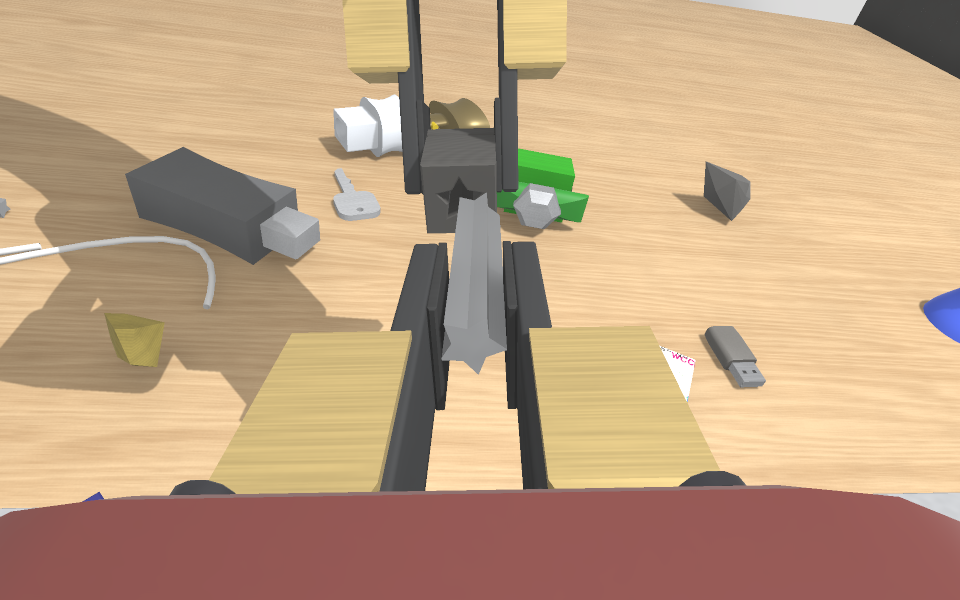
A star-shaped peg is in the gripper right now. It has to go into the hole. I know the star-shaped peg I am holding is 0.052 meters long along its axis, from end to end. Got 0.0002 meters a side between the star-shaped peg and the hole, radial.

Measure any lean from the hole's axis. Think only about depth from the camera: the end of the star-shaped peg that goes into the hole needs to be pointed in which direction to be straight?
Toward the camera

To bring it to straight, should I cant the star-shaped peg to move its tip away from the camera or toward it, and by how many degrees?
Tip toward the camera, 7°

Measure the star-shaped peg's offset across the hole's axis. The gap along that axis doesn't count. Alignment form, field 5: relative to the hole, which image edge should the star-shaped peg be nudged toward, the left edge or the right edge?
Left edge

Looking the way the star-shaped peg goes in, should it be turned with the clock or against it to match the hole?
Against it
